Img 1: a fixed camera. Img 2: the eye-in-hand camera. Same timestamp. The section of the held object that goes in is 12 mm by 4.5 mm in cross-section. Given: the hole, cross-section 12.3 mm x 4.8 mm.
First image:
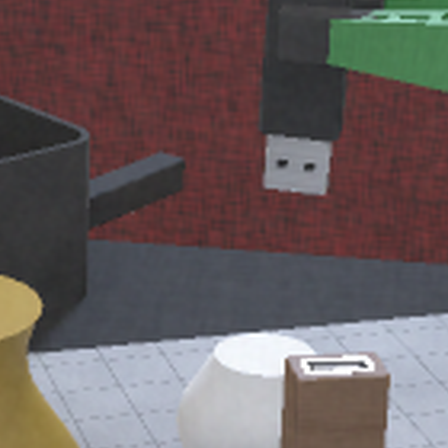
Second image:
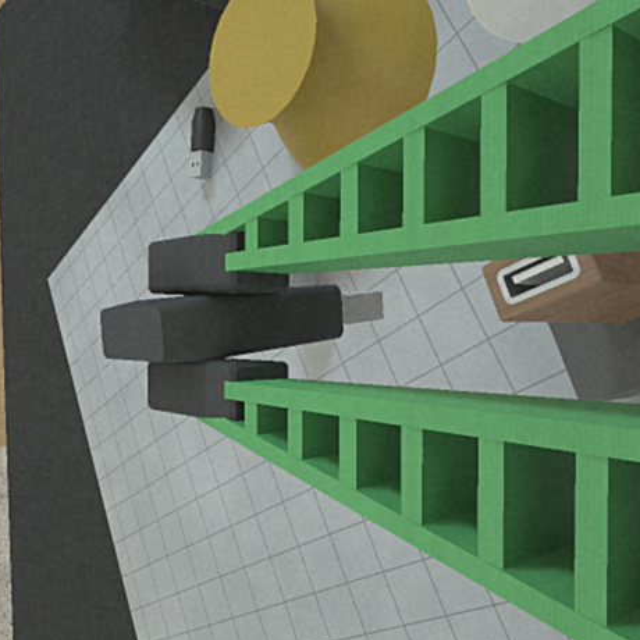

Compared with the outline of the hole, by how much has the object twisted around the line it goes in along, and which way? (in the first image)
Clockwise, 21.4°.
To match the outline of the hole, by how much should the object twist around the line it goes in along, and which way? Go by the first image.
Anticlockwise, 21.4°.
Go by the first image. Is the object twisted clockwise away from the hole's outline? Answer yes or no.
Yes
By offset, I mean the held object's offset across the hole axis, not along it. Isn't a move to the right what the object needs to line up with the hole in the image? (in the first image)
Yes
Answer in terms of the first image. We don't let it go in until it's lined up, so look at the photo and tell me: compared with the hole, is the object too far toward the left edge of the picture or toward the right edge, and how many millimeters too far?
Toward the left edge, 10 mm
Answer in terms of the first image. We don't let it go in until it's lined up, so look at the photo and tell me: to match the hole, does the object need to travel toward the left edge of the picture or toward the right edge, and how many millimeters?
Toward the right edge, 10 mm
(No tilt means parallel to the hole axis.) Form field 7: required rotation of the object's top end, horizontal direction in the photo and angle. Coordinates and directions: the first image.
Left, 1.6°
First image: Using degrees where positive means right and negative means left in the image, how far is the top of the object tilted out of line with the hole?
1.6°
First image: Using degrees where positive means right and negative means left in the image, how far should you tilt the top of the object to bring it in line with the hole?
-1.6°
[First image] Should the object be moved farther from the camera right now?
Yes
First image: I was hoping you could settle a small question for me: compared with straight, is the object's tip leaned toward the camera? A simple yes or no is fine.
No
